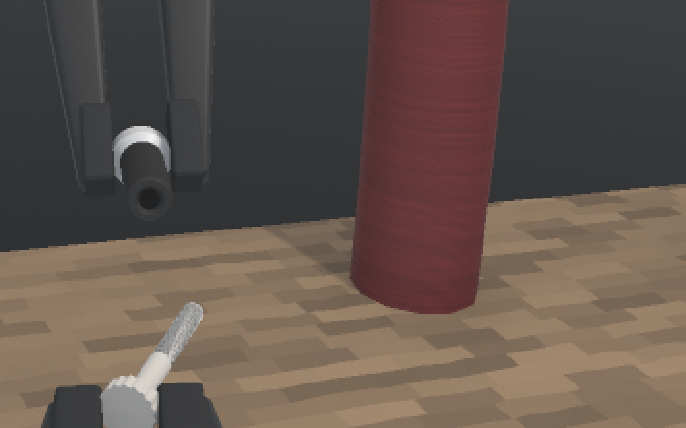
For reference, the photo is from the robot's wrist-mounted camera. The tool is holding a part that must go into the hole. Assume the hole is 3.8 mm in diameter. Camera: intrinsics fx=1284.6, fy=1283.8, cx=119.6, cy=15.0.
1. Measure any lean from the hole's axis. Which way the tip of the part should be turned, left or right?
It should be turned to the left.

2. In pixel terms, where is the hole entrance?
(149, 200)

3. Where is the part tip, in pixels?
(193, 312)

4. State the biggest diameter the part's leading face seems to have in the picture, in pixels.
22

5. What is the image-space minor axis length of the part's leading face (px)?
19

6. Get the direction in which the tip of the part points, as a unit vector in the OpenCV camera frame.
[0.34, -0.23, 0.91]

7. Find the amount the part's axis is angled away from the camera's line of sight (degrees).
32

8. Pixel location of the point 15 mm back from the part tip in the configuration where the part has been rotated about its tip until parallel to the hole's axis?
(207, 368)

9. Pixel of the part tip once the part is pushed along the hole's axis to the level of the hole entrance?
(165, 196)

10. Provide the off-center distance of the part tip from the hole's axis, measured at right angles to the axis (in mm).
2.7
